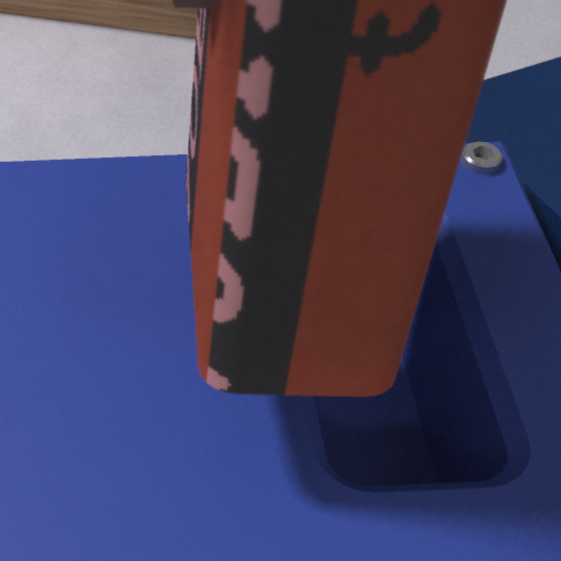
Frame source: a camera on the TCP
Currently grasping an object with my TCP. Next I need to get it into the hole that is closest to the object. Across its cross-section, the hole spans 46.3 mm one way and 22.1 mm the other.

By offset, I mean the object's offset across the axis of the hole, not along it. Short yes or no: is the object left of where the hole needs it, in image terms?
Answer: Yes
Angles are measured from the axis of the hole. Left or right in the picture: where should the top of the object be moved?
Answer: Right
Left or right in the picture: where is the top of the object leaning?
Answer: Left
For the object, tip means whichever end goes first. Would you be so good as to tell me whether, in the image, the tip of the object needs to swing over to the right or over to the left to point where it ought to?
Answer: It needs to swing 1.7° over to the left.
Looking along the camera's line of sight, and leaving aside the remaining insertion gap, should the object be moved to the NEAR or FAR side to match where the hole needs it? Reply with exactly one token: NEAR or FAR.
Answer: FAR
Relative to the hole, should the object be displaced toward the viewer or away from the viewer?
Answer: Away from the viewer
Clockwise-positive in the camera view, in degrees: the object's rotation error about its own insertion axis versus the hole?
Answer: 3.5°
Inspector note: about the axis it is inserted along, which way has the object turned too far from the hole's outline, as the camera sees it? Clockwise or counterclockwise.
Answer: clockwise
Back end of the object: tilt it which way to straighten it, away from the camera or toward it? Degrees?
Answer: Toward the camera, 9.8°
